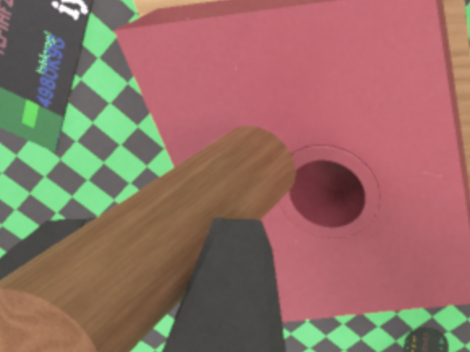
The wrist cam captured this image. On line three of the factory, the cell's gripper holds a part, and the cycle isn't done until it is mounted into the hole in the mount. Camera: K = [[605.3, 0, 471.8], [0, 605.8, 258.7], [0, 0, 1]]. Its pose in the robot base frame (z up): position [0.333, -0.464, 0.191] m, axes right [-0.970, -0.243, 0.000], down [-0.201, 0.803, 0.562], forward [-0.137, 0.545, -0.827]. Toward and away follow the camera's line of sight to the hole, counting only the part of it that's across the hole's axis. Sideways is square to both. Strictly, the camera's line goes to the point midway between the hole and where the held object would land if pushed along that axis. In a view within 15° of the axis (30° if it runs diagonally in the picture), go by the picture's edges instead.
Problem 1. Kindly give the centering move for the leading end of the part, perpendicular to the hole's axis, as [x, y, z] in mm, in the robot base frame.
[-15.9, 13.7, 0.0]
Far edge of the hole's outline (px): [311, 222]
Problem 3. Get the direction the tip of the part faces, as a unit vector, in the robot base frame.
[-0.14, 0.04, -0.99]
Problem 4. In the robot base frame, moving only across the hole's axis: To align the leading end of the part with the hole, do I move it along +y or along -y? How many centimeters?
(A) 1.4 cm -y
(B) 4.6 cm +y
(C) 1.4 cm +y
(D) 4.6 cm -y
C
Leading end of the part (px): [256, 164]
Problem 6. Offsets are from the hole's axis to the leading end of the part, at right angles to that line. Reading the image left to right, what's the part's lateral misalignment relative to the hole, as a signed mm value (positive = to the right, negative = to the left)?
-19 mm
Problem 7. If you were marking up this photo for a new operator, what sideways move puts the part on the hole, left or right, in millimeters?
Right, 19 mm
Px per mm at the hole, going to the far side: 3.0
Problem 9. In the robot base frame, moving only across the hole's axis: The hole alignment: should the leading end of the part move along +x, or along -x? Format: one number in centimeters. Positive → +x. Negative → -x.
-1.6
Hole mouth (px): [327, 195]
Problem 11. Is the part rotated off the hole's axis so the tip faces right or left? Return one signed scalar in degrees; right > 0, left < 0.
9
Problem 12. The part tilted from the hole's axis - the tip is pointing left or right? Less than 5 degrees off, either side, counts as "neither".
Right
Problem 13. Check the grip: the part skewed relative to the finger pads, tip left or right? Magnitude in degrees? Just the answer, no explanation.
7 degrees right
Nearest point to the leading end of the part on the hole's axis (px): [315, 224]
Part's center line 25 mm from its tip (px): [205, 206]
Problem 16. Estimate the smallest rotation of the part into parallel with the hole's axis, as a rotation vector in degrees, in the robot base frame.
[-3, -8, 0]
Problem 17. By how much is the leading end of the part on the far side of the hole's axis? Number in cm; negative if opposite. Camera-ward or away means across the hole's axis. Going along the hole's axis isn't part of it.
-0.8
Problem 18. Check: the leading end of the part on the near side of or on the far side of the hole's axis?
Near side
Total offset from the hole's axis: 2.1 cm
